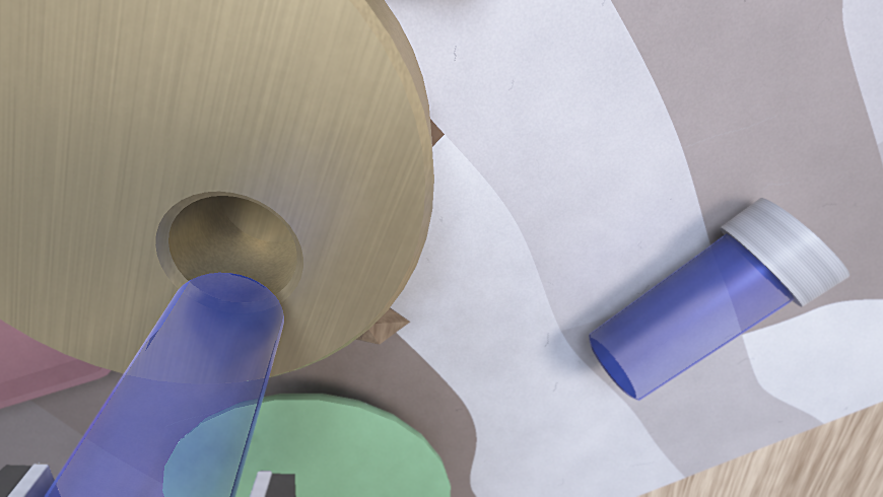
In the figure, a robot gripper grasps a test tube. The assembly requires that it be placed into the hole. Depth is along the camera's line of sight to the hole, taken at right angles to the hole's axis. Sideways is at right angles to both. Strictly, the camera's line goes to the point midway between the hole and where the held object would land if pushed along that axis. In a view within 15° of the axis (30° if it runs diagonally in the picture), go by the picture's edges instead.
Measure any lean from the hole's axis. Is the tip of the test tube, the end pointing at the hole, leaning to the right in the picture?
No

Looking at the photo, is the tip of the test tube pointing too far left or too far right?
It's pointing too far left.

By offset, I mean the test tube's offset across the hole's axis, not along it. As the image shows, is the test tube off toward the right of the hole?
Yes

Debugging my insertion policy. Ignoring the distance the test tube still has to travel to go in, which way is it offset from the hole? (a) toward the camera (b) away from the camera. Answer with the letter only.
b

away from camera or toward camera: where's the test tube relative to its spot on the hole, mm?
away from camera, 12.2 mm
